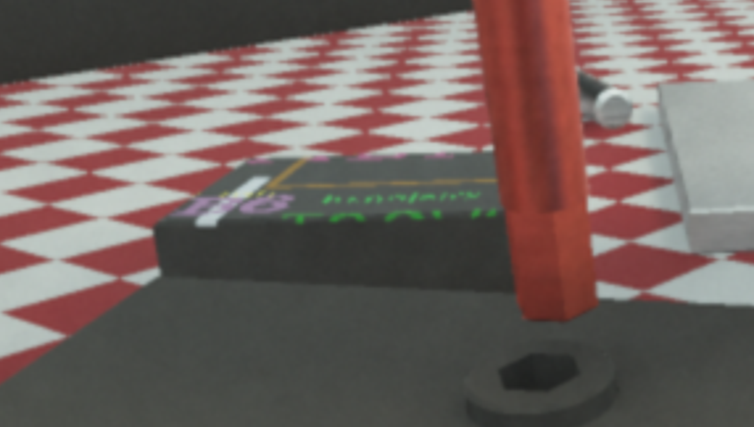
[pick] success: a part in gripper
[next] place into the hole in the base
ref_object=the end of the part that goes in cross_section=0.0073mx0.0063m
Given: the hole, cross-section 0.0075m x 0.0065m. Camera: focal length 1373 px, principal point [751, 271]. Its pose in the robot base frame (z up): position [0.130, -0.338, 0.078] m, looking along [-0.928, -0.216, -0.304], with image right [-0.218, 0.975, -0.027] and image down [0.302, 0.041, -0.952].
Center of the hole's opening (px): [538, 372]
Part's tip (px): [558, 307]
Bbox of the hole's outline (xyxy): [498, 353, 580, 391]
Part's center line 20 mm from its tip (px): [530, 79]
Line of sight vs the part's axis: 65 degrees
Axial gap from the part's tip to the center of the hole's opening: 4.6 mm
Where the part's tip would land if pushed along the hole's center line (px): [564, 356]
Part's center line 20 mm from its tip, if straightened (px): [530, 79]
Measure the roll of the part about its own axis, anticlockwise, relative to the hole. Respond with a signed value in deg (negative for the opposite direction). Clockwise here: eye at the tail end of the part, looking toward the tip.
1
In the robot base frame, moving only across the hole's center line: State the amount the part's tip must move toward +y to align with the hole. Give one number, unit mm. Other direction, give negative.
-1.2
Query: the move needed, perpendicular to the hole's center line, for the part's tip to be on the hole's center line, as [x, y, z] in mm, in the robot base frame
[3.0, -1.2, -0.3]
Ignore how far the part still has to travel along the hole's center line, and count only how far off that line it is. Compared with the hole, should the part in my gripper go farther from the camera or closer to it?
It should go closer to the camera.
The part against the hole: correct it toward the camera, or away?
toward the camera
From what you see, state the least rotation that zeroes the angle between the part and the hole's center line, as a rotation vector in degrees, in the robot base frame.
[0, 0, 0]
